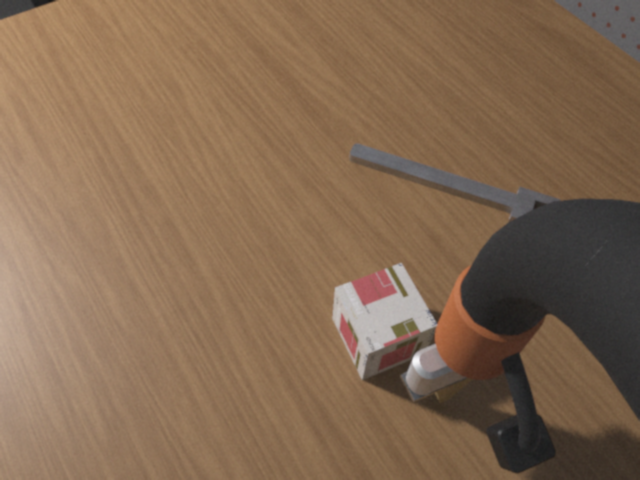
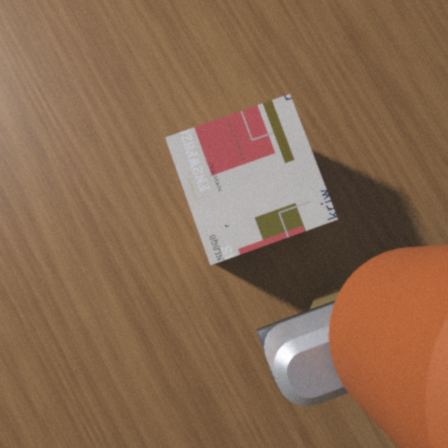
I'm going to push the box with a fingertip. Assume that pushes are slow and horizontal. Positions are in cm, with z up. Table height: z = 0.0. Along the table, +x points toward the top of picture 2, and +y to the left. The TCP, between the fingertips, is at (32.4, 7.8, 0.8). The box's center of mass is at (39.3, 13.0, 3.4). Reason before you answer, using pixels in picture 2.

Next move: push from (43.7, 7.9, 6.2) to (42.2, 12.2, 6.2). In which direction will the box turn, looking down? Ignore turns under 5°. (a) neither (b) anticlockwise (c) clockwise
Center of mass: (247, 188)
Path: (343, 99) to (264, 126)
Looking along the push, its line passes 2.5 cm right of the center of mass.
Pushing on the right turns it counterclockwise.
Answer: b
